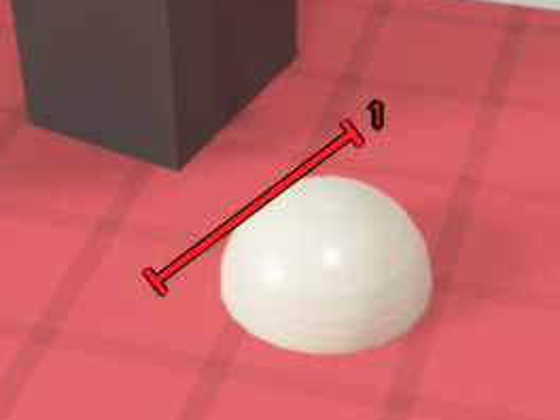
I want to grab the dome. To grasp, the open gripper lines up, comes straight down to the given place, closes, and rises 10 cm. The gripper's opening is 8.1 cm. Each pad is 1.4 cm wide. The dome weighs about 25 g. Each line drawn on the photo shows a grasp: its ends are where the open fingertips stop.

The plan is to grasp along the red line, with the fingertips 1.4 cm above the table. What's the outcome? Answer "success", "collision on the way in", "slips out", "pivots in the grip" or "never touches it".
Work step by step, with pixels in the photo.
Open fingertips: (155, 281) and (352, 132)
Way in: clear.
The fingers overlap it by 0.8 cm from their tips.
They meet a corner or a slope.
That's too steep for friction to hold.
Answer: slips out
